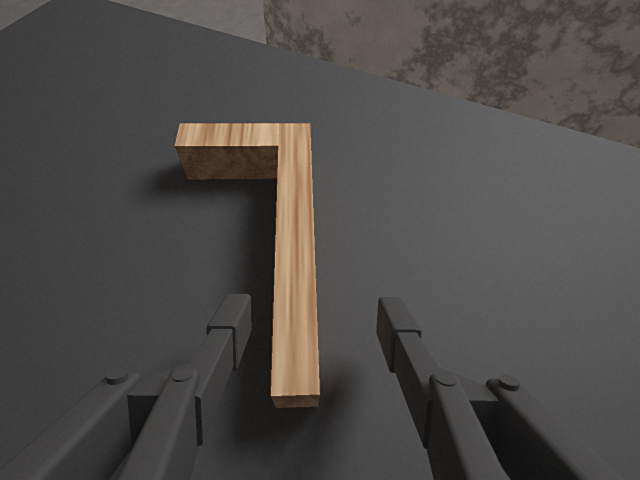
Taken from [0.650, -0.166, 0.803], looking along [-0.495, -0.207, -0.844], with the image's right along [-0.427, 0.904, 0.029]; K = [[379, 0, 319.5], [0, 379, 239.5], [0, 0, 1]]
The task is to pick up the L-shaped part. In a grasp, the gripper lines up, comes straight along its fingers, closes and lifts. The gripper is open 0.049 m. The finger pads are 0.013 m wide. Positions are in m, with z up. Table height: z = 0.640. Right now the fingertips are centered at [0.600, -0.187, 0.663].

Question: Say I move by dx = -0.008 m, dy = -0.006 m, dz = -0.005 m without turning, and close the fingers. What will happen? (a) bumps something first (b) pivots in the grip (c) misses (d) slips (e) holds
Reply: e
